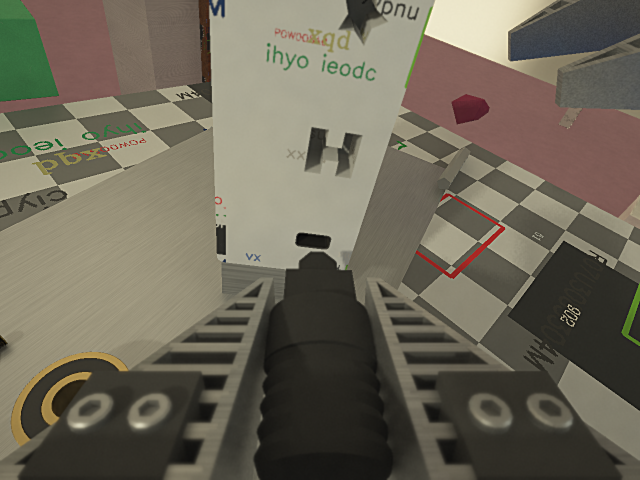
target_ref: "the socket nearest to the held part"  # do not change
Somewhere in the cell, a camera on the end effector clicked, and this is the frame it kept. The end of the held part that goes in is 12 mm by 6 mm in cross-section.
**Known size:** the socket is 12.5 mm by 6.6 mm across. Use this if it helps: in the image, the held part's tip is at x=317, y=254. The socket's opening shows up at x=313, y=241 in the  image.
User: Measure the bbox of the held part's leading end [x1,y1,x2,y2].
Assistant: [309, 251, 324, 257]
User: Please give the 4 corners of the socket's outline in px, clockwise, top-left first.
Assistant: x=298, y=232, x=330, y=237, x=327, y=249, x=295, y=245
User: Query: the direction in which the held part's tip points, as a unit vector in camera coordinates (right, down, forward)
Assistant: [-0.03, -0.54, 0.84]
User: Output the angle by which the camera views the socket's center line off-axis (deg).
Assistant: 43°
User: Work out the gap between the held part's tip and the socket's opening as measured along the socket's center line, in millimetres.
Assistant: 16.4 mm
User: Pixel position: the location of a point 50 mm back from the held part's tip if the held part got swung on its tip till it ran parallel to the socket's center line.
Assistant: x=315, y=407
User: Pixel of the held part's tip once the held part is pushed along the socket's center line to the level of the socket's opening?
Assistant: x=317, y=222
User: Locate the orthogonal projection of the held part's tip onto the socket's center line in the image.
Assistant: x=312, y=273
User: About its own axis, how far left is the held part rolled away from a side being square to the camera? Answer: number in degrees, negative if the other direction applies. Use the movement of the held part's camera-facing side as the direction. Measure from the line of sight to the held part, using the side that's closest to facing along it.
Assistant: -4
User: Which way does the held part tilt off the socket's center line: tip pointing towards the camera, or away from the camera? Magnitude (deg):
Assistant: away, 10°
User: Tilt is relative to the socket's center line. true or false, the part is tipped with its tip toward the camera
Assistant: false
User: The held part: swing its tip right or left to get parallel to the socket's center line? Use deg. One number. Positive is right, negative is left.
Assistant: 1
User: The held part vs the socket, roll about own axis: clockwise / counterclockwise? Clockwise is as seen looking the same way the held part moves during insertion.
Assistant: counterclockwise
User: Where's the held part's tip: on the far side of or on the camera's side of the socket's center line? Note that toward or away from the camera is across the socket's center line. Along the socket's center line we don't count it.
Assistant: camera's side
